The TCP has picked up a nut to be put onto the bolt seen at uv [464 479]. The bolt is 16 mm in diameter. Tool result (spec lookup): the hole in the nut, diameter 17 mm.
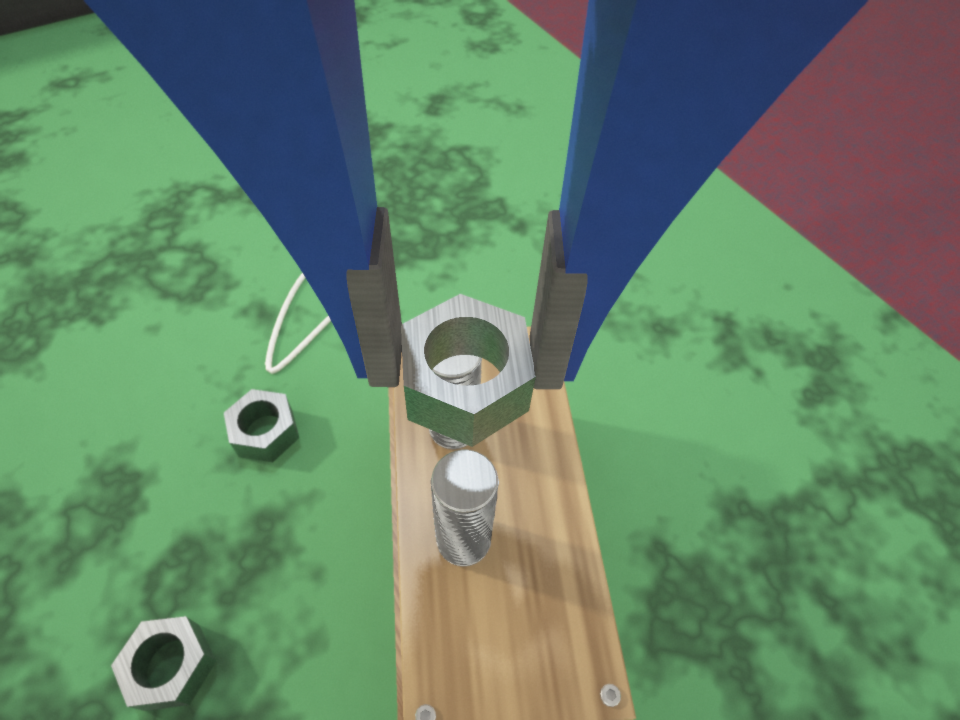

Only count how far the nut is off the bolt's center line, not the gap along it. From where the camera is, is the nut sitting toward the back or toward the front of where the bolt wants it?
back
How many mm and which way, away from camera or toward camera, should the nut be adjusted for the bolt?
13.3 mm toward the camera.
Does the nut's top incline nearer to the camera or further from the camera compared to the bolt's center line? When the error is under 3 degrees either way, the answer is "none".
none
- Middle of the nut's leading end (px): [465, 386]
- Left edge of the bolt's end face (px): [433, 478]
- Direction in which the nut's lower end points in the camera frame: [-0.03, 0.57, 0.82]
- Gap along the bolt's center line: 18.7 mm
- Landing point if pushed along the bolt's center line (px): [464, 427]
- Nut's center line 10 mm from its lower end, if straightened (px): [465, 360]
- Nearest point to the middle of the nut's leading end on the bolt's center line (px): [465, 441]
